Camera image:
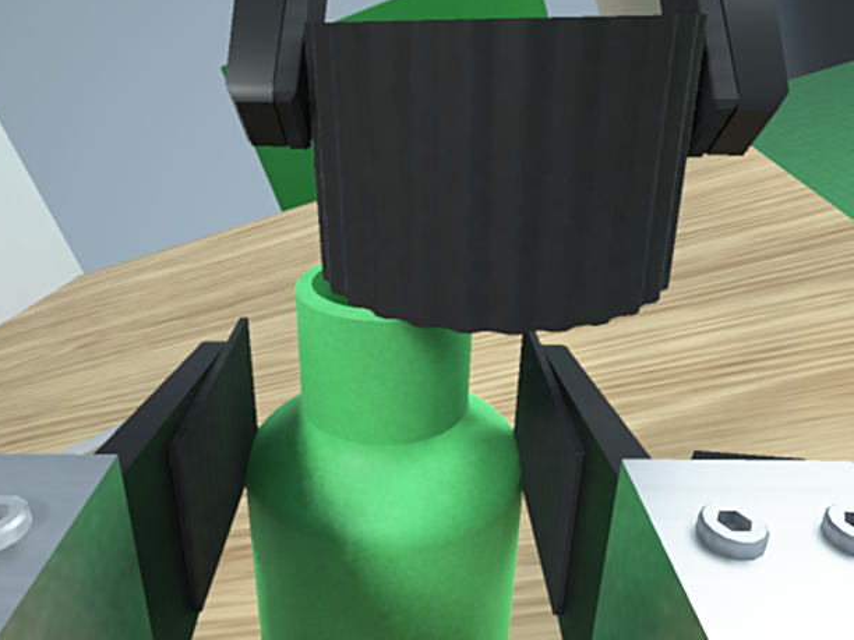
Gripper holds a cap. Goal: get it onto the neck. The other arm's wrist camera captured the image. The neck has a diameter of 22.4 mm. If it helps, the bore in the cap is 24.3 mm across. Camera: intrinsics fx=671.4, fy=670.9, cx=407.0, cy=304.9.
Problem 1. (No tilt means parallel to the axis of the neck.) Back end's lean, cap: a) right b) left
b
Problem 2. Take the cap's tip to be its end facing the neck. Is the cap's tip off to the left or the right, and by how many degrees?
The right, 1.8°
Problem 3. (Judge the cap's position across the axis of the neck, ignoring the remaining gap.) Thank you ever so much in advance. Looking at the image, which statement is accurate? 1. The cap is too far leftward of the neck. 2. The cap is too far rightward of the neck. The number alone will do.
2
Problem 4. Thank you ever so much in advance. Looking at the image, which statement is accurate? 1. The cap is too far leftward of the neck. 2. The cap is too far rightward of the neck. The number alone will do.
2
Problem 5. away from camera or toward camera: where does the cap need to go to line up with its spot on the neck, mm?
away from camera, 20.9 mm
